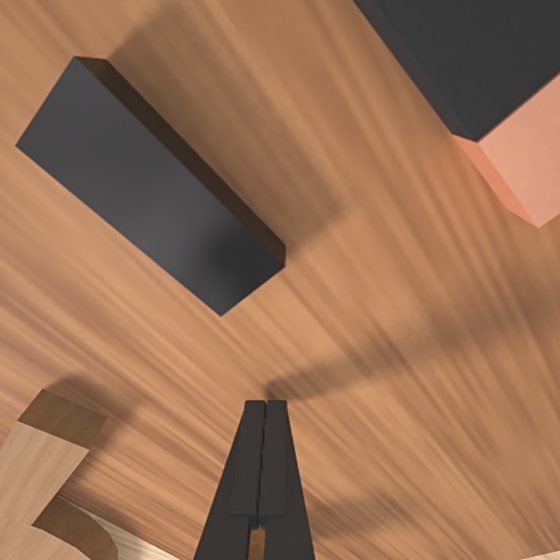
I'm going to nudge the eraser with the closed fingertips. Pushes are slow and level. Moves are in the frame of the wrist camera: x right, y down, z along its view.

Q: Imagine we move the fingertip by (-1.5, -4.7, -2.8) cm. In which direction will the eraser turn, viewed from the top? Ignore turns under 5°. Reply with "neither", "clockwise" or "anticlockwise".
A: neither
